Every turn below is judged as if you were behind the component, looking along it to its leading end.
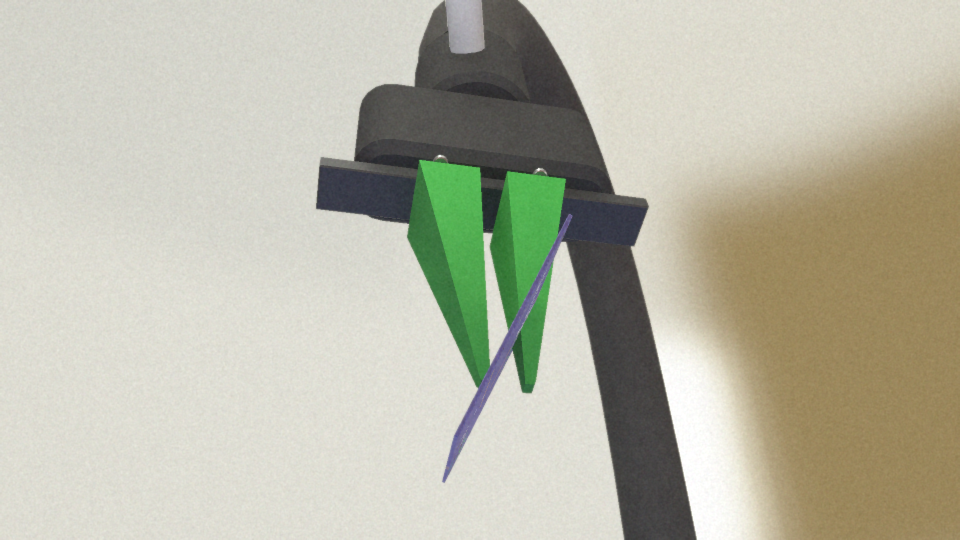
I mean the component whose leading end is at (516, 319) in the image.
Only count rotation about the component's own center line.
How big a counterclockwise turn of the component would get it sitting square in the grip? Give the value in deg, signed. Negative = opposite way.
-24
